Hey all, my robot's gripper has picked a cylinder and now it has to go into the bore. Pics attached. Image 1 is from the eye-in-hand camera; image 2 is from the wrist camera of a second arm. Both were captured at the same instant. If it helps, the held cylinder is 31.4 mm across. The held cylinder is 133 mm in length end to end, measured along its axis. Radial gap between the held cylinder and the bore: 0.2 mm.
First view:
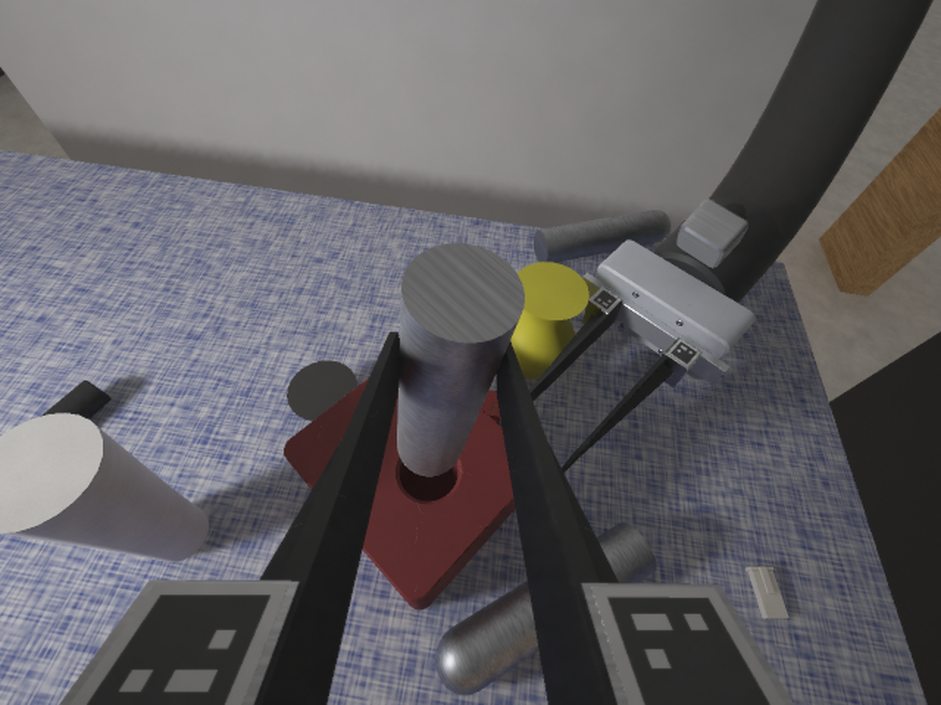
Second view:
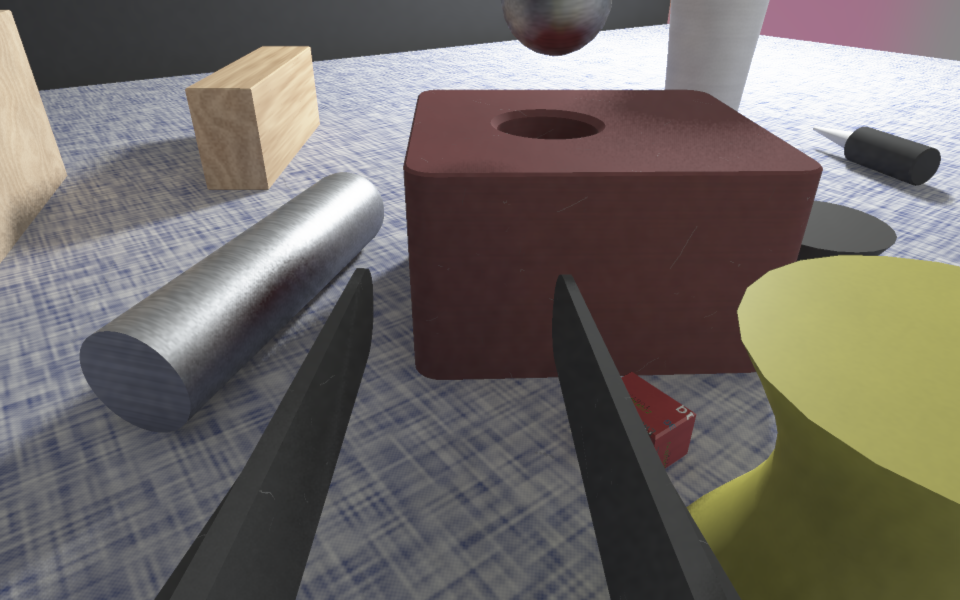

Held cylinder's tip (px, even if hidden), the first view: (428, 452)
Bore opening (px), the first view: (428, 470)
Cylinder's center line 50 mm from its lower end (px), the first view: (436, 414)
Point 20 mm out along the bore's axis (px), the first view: (428, 457)
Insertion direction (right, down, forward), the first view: [-0.05, 0.55, 0.83]
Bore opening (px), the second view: (547, 123)
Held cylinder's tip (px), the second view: (558, 53)
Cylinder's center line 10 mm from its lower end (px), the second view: (557, 17)
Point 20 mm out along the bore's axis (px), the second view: (551, 55)
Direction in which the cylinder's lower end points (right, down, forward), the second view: [0.09, 0.84, 0.53]
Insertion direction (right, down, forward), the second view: [-0.01, 0.86, 0.50]
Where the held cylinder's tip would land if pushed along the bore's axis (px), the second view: (553, 124)
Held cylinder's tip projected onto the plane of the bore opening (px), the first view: (429, 466)
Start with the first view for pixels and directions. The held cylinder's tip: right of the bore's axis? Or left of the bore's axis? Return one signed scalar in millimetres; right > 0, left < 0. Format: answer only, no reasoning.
0.2
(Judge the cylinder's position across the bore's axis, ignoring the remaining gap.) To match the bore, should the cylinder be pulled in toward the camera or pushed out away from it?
Pulled in
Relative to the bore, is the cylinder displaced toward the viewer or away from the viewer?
Away from the viewer
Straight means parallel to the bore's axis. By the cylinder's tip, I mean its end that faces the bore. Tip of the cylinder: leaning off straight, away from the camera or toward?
Away
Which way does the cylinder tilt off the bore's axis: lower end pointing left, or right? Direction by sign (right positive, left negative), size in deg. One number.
-5
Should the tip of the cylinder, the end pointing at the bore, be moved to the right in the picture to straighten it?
Yes
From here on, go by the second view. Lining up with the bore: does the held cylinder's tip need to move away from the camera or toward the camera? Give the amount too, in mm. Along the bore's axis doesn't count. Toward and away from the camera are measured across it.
Away, 1.4 mm
